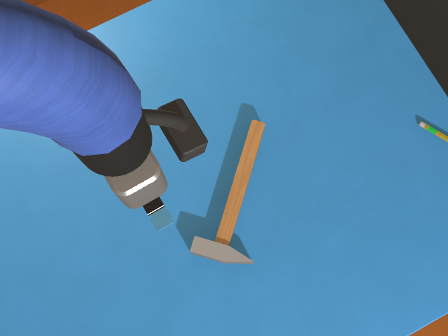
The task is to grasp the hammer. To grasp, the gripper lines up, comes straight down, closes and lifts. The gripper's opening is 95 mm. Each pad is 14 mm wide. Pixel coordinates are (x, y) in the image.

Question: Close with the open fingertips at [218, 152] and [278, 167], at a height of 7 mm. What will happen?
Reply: It swings in the fingers, since they grip too far from its center of mass.
